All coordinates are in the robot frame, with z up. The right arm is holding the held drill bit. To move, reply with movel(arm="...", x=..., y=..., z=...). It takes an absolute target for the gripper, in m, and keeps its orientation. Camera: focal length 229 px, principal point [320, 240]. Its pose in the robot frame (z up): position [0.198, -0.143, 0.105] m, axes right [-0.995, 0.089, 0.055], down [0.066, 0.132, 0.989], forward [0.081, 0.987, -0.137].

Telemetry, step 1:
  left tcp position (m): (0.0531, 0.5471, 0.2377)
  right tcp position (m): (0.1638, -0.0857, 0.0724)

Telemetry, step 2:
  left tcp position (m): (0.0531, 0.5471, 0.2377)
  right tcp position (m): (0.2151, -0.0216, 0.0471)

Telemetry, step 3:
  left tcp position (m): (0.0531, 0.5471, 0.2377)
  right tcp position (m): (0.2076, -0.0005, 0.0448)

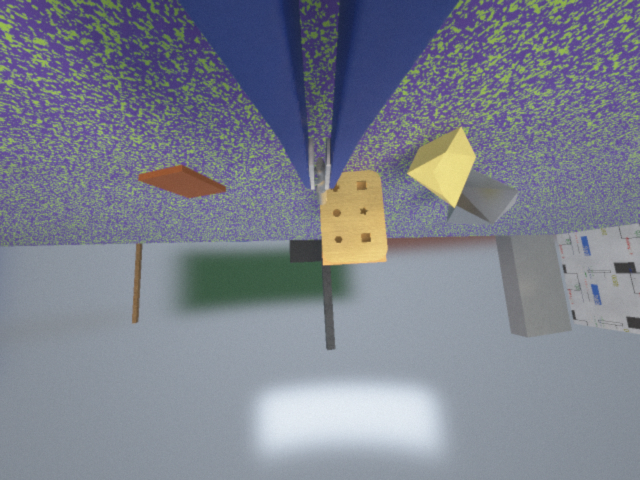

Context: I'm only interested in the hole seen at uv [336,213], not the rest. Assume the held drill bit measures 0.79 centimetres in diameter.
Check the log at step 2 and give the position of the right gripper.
(0.2151, -0.0216, 0.0471)
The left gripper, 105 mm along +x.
movel(arm="left", x=0.1581, y=0.5471, z=0.2377)
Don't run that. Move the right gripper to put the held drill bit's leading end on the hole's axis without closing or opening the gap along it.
movel(arm="right", x=0.1954, y=-0.0004, z=0.0453)
